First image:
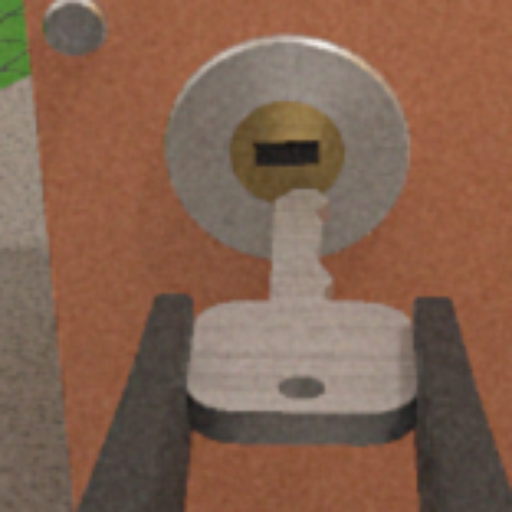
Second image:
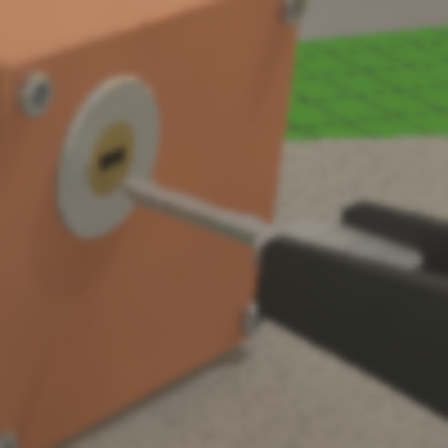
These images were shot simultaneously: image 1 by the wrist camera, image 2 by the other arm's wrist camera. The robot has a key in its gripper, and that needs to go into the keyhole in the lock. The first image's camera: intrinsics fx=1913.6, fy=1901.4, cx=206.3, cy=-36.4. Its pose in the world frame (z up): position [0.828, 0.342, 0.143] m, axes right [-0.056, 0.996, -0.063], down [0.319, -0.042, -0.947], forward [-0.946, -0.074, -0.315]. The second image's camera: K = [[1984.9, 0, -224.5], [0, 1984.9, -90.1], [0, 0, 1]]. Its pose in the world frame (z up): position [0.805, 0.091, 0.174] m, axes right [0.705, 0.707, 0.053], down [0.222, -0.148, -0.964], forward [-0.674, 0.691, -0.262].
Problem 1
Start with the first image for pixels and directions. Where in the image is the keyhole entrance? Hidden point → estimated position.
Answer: (287, 153)
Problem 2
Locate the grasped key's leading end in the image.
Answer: (305, 197)
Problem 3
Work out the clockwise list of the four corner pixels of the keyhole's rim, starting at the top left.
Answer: (253, 141), (319, 139), (320, 164), (254, 167)
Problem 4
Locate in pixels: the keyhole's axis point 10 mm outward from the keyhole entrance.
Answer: (285, 194)
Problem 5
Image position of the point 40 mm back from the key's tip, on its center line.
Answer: (302, 391)
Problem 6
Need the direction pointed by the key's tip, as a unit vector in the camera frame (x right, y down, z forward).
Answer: [0.06, -0.30, 0.95]
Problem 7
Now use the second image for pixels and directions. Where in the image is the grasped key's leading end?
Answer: (127, 185)
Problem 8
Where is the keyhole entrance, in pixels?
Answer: (111, 158)
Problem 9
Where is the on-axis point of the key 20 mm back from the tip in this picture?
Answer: (238, 225)
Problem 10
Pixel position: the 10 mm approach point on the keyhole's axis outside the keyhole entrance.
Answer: (165, 179)
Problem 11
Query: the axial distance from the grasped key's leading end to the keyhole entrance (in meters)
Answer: 0.0022 m
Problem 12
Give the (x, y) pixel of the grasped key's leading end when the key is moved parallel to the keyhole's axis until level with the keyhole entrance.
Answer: (115, 181)
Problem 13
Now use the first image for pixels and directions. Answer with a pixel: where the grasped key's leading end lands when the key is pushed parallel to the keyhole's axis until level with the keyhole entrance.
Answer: (305, 188)
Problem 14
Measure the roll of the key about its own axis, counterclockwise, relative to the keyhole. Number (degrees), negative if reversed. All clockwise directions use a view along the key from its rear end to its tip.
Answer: -2.5
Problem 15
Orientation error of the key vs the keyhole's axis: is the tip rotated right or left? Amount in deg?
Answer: Right, 0.1°
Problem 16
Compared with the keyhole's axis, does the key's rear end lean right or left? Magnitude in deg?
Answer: Left, 0.1°
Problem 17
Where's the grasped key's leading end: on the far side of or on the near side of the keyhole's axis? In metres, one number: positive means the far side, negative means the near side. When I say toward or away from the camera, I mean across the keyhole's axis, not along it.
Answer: 0.0041
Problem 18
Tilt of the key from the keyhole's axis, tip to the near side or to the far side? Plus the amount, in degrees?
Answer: Far side, 1.2°
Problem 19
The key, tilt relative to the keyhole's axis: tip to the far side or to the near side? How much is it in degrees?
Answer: Far side, 1.2°
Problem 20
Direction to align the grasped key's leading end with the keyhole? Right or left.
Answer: Left
